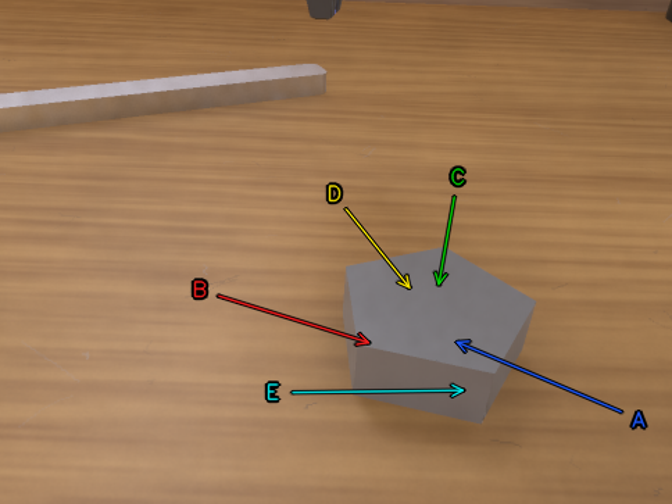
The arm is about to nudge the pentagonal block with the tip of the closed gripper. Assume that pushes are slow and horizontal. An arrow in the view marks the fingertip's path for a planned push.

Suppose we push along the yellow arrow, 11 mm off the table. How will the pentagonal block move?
It slides along with almost no turn.
